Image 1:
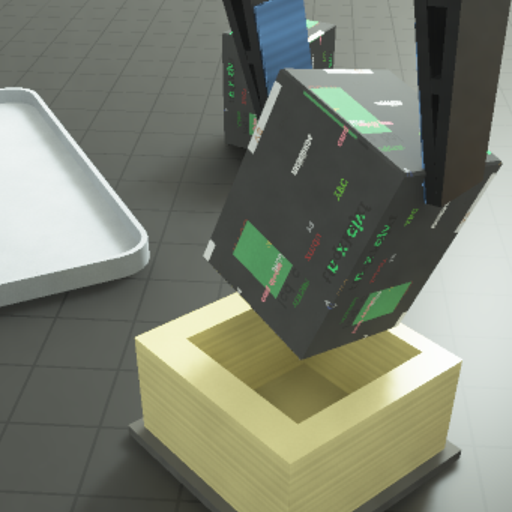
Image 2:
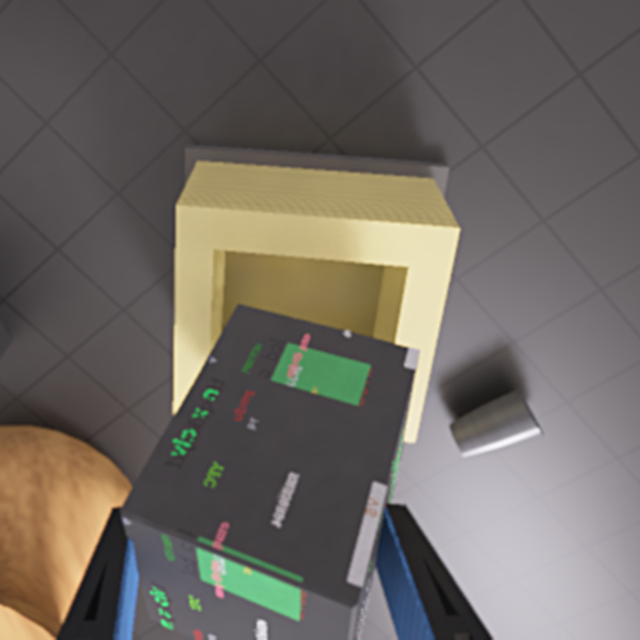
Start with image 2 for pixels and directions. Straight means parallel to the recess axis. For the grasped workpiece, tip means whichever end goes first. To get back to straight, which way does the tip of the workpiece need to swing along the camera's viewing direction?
Away from the camera
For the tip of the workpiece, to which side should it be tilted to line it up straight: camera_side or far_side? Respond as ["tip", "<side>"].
["tip", "far_side"]
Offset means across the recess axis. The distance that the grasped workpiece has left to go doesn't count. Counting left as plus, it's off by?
-6 mm
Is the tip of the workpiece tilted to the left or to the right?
The tip is tilted to the right.
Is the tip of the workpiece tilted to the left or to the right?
The tip is tilted to the right.
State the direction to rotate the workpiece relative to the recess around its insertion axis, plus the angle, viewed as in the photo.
clockwise, 2.2°
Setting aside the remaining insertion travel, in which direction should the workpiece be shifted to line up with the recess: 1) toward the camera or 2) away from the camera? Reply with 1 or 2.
1
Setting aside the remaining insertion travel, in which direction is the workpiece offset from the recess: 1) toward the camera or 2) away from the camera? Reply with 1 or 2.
2
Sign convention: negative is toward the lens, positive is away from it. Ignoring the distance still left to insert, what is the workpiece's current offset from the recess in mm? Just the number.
5
